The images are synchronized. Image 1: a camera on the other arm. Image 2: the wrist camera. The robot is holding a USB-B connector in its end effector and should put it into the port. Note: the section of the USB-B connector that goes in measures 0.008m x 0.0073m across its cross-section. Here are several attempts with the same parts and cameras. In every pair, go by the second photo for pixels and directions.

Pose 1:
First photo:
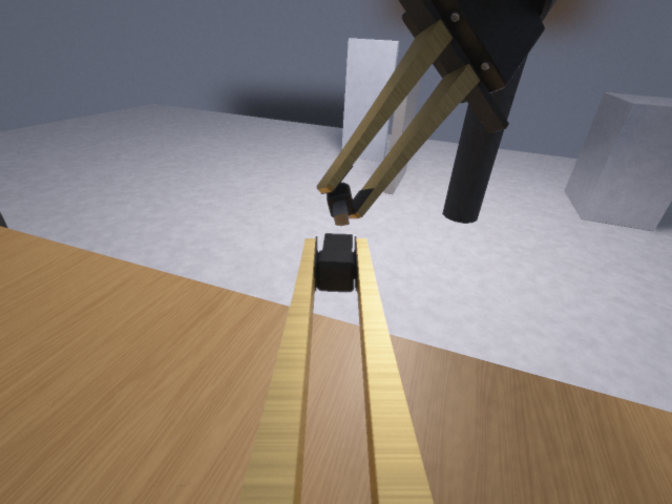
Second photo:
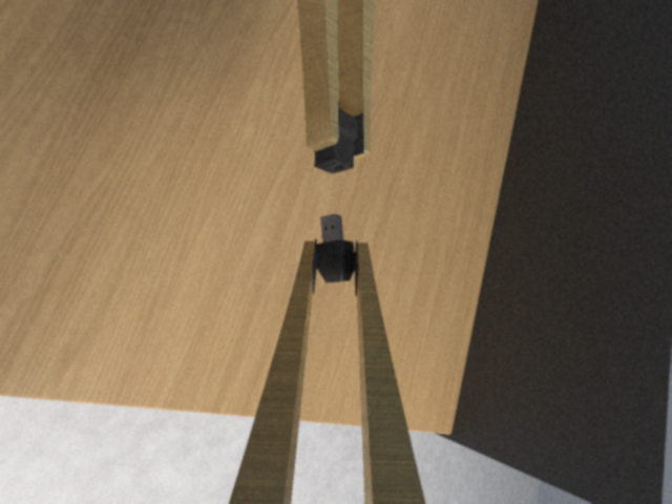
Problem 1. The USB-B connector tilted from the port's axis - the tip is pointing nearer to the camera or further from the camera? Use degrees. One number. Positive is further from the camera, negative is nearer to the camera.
0
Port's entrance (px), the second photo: (333, 167)
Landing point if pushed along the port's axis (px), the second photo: (333, 167)
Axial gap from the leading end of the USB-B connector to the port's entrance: 23 mm

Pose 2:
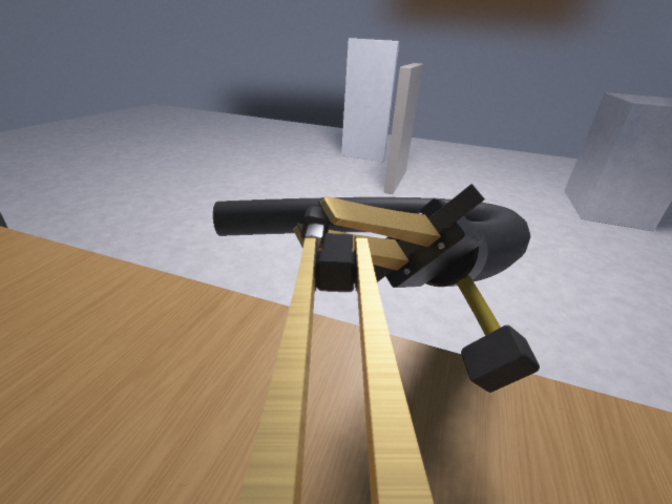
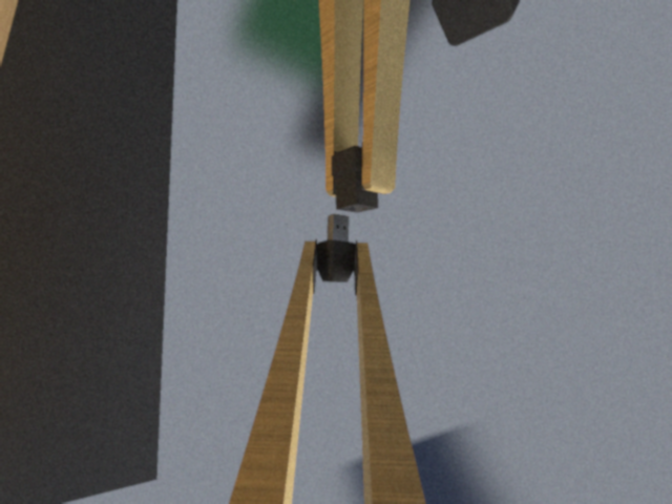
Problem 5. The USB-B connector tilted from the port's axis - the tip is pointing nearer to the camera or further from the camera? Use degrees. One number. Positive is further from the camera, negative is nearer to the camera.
3
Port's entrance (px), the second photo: (357, 208)
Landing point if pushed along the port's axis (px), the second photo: (337, 213)
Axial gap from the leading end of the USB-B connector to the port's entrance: 1 mm

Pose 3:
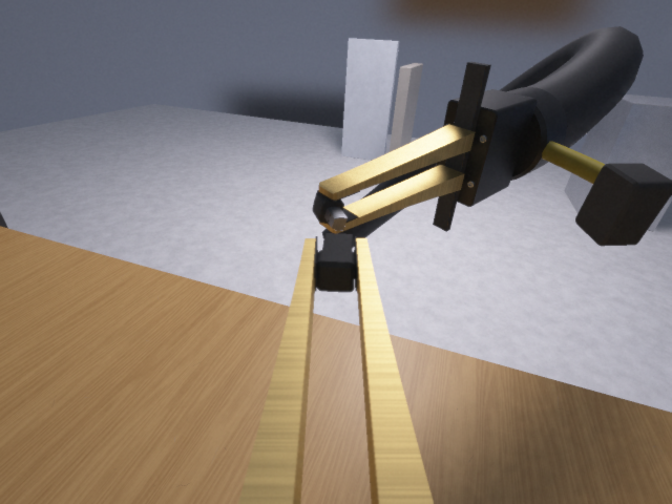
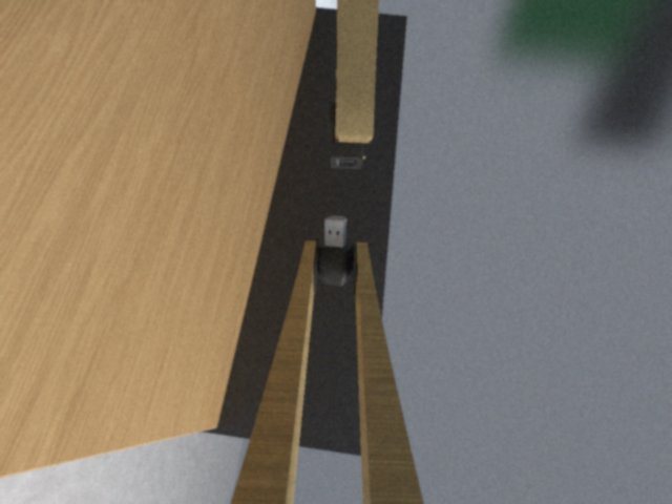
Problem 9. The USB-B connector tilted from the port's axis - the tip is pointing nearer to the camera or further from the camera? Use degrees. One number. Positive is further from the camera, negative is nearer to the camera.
-24
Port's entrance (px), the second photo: (346, 163)
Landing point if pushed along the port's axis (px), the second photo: (338, 163)
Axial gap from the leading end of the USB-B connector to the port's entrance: 24 mm
